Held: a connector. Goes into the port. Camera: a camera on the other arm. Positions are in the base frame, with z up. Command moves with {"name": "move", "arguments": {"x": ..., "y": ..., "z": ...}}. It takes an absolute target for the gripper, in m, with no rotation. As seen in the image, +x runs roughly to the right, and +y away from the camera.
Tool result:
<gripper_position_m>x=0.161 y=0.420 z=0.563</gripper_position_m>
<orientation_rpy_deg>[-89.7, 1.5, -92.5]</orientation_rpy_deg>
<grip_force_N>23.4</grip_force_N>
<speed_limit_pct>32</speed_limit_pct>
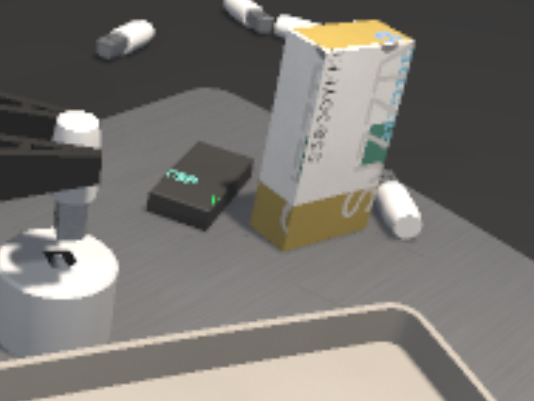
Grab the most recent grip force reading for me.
23.4 N
